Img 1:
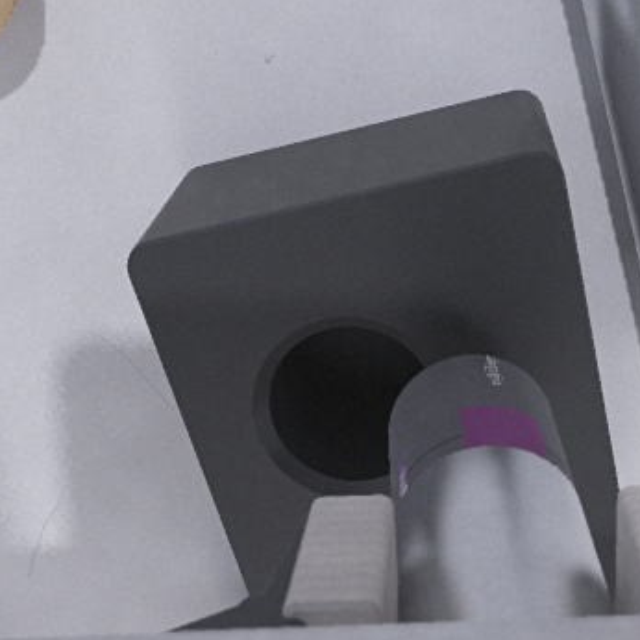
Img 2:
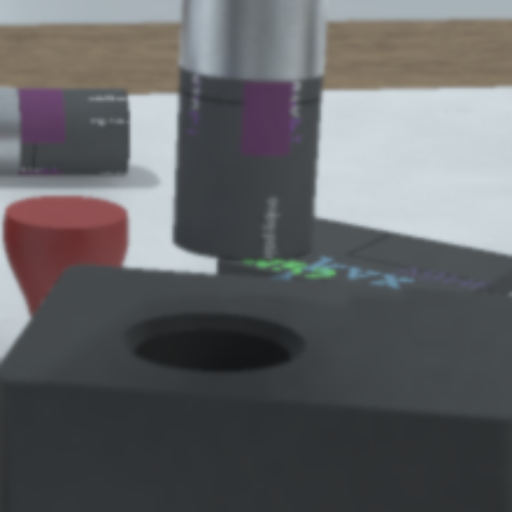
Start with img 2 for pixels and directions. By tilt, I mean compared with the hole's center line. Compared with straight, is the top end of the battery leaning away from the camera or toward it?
Away

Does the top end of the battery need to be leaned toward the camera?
Yes

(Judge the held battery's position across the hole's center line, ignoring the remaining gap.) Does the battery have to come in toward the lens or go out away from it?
in

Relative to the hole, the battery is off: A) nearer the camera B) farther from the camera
B

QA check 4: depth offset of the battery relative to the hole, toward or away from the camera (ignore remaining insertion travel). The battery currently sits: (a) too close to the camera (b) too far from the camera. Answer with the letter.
b

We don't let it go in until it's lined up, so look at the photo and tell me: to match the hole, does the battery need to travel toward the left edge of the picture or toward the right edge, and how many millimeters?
Toward the left edge, 3.7 mm

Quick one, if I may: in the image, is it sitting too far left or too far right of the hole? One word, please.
right
